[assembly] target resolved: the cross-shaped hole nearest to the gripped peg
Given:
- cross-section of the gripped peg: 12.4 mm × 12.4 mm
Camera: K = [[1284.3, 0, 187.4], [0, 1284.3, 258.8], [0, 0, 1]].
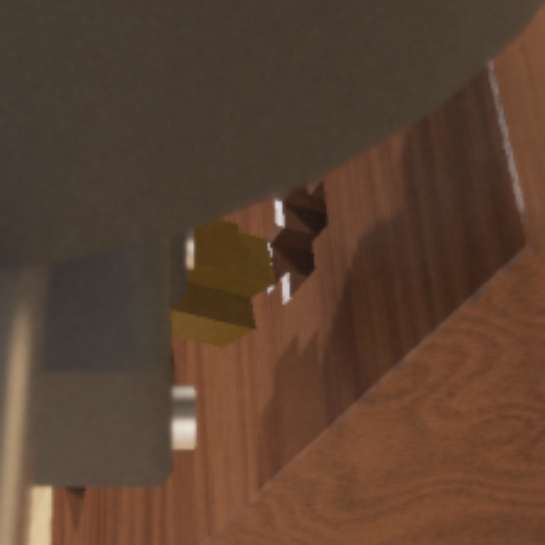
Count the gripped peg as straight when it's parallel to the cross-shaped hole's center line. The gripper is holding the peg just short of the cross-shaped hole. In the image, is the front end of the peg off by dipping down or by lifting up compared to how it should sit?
down
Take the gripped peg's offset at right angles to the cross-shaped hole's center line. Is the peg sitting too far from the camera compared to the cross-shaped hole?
No
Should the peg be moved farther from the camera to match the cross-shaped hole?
Yes
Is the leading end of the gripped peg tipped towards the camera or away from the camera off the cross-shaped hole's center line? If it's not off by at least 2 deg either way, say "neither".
Away
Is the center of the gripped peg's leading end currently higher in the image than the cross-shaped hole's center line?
No
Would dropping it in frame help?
No
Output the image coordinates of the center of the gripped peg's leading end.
[230, 285]
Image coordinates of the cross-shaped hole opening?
[294, 233]
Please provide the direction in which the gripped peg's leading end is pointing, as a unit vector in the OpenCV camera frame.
[0.74, 0.20, 0.65]
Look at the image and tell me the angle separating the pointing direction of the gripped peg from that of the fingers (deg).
49
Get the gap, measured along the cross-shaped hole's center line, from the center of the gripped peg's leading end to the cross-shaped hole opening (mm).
9.0
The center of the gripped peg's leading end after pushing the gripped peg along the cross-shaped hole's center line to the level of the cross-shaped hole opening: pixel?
[305, 301]
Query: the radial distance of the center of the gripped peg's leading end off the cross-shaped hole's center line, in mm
10.0
